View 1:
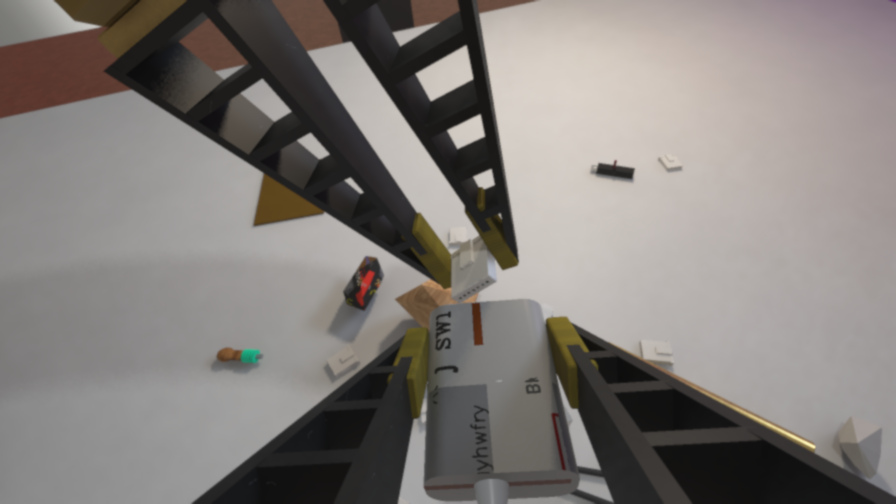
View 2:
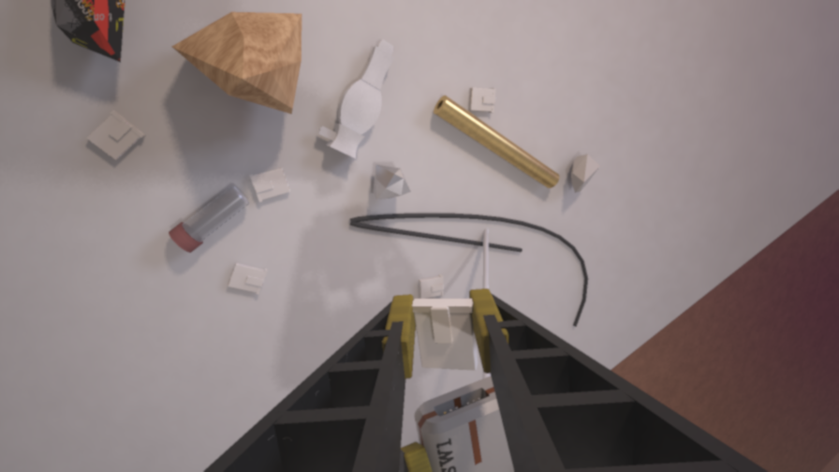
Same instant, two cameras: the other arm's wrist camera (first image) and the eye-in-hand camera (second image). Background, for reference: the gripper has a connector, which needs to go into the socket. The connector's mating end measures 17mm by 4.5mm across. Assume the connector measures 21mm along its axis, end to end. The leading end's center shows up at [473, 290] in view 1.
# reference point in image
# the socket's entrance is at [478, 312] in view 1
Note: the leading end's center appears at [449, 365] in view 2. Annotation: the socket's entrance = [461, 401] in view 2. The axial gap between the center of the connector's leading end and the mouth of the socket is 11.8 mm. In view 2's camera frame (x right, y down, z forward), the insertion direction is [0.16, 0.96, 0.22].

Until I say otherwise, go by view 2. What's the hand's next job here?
Roll the connector 37 degrees anticlockwise, as seen from its tail end. Shift the connector 1.9 mm to the right and 1.9 mm toward the viewer. Then push it straight in.

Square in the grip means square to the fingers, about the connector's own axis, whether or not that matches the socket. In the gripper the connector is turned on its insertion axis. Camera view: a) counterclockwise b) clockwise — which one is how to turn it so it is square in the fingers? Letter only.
a

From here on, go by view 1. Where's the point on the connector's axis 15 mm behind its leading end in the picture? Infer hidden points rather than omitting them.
[472, 258]

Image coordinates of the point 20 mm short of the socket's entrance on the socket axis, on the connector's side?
[474, 267]

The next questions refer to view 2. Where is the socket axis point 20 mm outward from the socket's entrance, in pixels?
[452, 343]

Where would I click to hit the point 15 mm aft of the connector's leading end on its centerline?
[444, 321]

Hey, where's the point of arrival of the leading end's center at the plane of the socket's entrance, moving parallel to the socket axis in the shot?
[455, 398]

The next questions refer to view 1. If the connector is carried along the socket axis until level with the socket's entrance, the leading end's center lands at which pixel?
[475, 317]

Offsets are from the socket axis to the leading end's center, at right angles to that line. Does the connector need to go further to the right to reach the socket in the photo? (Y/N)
Y

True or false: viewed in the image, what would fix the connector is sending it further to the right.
True
